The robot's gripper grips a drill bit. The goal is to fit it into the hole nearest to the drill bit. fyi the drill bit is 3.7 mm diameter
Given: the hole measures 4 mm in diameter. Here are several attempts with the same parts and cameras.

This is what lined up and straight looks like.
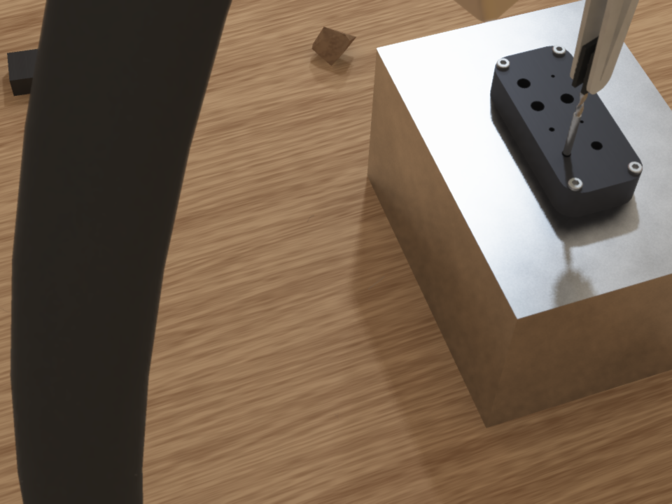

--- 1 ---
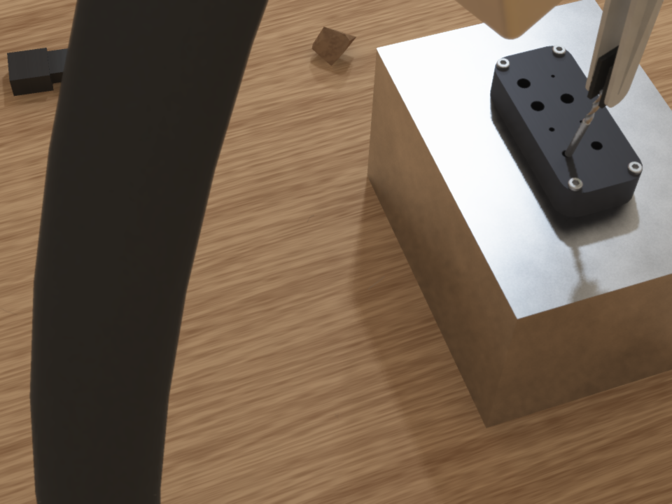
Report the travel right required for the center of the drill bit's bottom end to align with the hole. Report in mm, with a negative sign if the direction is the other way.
-1
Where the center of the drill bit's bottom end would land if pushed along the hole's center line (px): [568, 154]
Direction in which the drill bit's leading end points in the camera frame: [-0.14, 0.49, 0.86]
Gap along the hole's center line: 0 mm

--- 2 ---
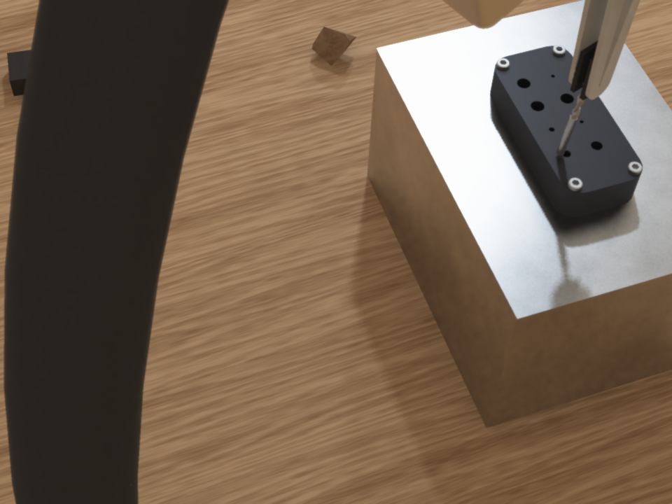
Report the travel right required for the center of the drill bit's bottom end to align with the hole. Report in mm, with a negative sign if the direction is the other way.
+3
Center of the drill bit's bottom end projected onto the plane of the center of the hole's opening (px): [559, 155]
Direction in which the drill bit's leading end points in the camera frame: [-0.07, 0.54, 0.84]
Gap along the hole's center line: 1 mm
